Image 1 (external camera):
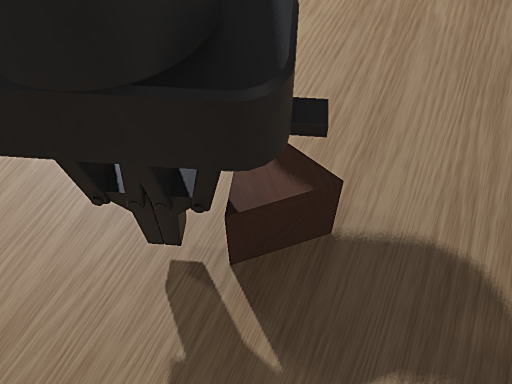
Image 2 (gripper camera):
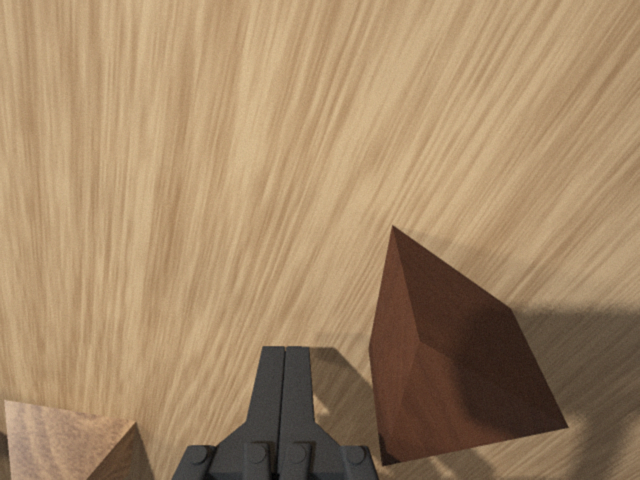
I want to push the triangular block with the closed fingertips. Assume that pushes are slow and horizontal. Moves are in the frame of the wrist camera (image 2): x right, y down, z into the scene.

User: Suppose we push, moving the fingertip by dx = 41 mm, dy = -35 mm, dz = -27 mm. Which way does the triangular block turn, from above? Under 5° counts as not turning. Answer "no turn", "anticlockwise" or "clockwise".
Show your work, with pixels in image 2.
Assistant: The push goes from [286, 360] to [429, 259].
In image 2, it goes mostly right.
The center of mass is at [437, 350]. Projected to the push's height, it's at [431, 326].
The push's line passes above the center of mass.
Pushing right, above the center of mass, turns it clockwise.
Answer: clockwise
